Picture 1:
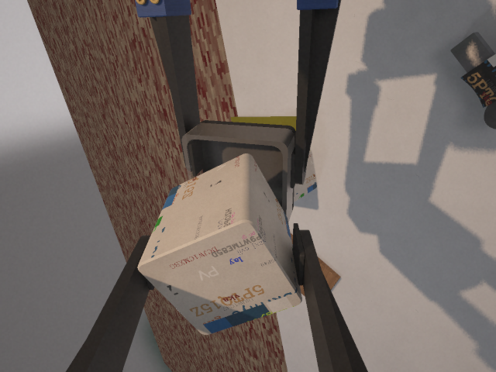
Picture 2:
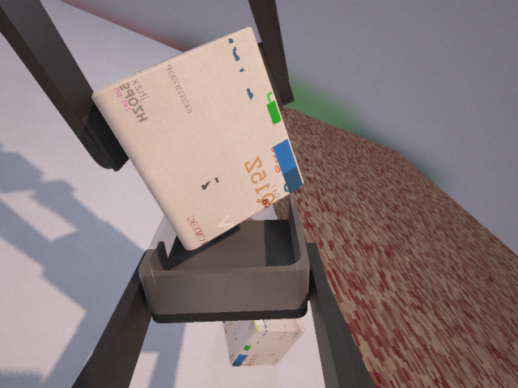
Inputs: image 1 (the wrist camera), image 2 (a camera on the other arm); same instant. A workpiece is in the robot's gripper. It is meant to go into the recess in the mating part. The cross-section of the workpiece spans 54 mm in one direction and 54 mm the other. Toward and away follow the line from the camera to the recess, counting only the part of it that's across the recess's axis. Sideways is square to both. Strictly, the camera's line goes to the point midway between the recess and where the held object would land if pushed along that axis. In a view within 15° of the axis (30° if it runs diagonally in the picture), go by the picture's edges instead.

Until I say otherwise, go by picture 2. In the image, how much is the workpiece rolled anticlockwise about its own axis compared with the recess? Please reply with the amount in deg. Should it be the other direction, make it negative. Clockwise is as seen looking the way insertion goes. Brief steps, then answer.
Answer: Across its leading end, its midline runs from (176, 224) to (275, 168)
Matched to the recess, that would run from (177, 212) to (282, 177)
So it's rolled about 25° anticlockwise
So: 25
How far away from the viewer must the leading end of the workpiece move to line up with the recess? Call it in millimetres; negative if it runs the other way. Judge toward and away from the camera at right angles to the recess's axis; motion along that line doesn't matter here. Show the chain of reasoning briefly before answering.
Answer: Picture 2: leading end at (228, 195), recess at (229, 223)
Picture 1: leading end at (230, 206), recess at (235, 186)
Let g be the gap along the axis, d the offset away from picture 2's camera, and s the offset to the right in picture 2
s ≈ 0.9 mm
In picture 2 it looks 12.7 mm out along the axis: 0.83 g + 0.55 d = 12.7
In picture 1 it looks 4.0 mm across the axis (right is positive): 0.64 d - 0.77 s = 4.0
Solving: g = 10.4 mm, d = 7.3 mm
So: -7.3
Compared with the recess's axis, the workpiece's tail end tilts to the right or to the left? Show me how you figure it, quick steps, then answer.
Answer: Leading end at (228, 195)
50 mm back along its center line: (177, 90)
If it were straight, that would be at (216, 81)
The difference has a component of 40.0 px to the left
At about 2.64 px/mm, that's 40.0 / 2.64 = 15.2 mm
Its tail end leans asin(15.2 / 50) = 18° that way, so its leading end points to the right
So: left
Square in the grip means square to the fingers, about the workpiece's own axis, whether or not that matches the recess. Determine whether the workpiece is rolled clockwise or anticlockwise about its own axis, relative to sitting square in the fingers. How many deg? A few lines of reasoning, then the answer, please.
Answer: Across its leading end, its midline runs from (176, 224) to (275, 168)
Square in the fingers, that would run from (177, 212) to (282, 177)
So it's rolled about 25° anticlockwise
So: 25 deg anticlockwise
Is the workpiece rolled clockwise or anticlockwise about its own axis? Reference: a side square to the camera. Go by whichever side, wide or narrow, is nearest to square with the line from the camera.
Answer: anticlockwise
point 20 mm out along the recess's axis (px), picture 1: (223, 204)
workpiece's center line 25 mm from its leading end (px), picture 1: (228, 232)
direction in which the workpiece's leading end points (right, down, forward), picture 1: [0.00, -0.51, 0.86]
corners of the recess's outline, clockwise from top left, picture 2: (178, 194), (288, 190), (303, 265), (144, 271)
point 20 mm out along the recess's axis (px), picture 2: (225, 184)
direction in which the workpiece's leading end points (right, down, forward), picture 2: [0.35, 0.82, 0.46]
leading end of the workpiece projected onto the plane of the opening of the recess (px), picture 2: (230, 214)
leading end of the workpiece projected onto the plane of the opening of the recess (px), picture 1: (236, 196)
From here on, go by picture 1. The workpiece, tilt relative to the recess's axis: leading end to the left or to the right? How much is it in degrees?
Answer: 15 deg left
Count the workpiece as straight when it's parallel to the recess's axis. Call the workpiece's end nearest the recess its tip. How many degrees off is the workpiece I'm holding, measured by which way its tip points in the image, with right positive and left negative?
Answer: -15°
